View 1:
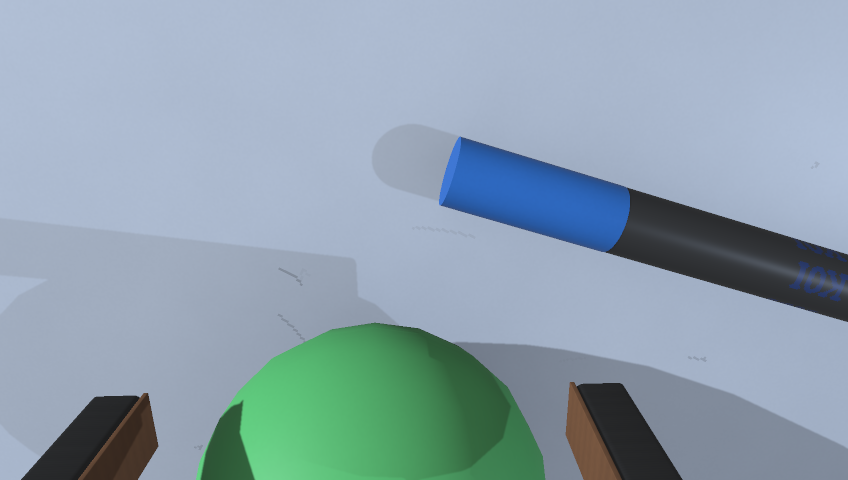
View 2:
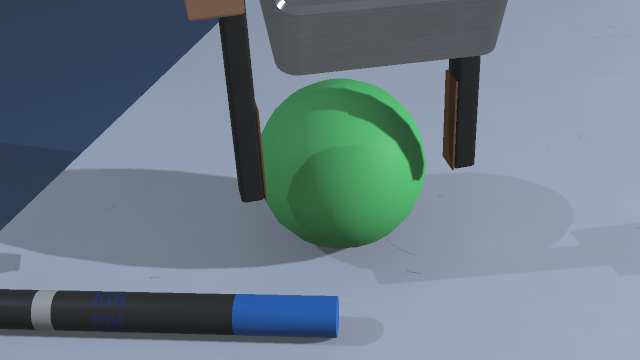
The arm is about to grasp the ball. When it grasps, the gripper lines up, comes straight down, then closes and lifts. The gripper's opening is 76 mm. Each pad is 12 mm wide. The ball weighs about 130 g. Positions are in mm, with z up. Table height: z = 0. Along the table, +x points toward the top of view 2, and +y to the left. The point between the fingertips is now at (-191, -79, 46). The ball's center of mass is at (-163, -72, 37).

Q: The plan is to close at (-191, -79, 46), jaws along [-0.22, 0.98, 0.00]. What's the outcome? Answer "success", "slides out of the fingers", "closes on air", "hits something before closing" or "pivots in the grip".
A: slides out of the fingers

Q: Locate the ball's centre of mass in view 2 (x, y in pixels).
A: (340, 163)
